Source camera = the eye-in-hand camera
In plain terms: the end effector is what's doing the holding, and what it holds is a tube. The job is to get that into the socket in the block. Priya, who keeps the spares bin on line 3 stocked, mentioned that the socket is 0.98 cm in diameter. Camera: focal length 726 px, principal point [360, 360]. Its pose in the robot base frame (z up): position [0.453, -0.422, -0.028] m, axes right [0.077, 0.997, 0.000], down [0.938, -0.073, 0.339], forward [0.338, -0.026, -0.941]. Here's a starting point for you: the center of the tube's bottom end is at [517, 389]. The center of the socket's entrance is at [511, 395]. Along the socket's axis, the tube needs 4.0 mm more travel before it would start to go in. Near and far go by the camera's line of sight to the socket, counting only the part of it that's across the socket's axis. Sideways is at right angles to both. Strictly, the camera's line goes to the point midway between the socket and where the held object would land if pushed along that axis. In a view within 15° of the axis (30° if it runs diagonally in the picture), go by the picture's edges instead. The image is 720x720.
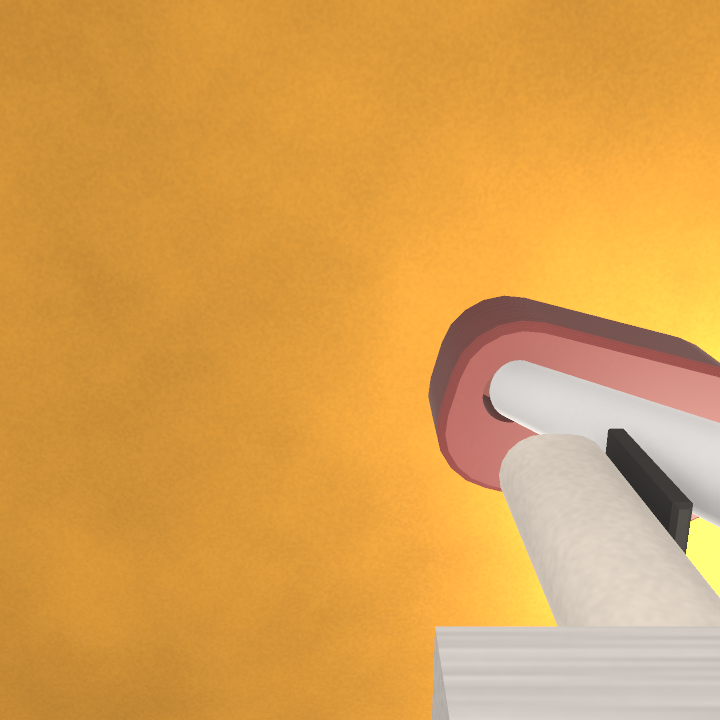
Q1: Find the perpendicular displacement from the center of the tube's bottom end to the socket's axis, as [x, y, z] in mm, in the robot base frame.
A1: [2.7, -0.1, 0.0]

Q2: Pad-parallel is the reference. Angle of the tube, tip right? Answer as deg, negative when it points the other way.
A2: -13

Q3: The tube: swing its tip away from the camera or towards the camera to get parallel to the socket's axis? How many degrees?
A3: 4 deg towards

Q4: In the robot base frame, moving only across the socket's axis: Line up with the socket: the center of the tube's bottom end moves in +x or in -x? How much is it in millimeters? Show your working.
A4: Move right ≈ -1.2 mm, along [-0.42, 0.91, 0.00]
Move away from the camera ≈ 2.4 mm, along [0.91, 0.42, 0.00]
x: -1.2 × -0.42 + 2.4 × 0.91 = 2.7 mm
Final answer: 2.7 mm +x

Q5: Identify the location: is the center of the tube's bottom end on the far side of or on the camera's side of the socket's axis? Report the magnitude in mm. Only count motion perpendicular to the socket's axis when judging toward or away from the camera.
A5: 2.4 mm to the camera's side

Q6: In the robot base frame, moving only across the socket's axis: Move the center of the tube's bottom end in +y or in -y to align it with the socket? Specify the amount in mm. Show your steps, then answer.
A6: Move right ≈ -1.2 mm, along [-0.42, 0.91, 0.00]
Move away from the camera ≈ 2.4 mm, along [0.91, 0.42, 0.00]
y: -1.2 × 0.91 + 2.4 × 0.42 = -0.1 mm
Final answer: 0.1 mm -y

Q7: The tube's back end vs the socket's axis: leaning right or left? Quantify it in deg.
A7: 17 deg right

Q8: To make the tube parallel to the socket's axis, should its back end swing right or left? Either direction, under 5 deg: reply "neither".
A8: Left

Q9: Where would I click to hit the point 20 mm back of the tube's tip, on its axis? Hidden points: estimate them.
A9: [582, 416]

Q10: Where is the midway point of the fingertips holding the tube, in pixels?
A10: [673, 466]

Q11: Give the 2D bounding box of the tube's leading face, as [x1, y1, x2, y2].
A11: [489, 360, 544, 418]

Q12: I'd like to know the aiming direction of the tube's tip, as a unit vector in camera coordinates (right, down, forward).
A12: [-0.22, -0.14, 0.96]

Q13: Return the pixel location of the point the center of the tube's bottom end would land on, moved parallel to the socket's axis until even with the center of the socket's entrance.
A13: [512, 380]

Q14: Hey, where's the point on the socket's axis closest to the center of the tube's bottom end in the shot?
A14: [516, 405]

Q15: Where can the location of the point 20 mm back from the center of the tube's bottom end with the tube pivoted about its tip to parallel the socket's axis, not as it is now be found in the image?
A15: [547, 445]
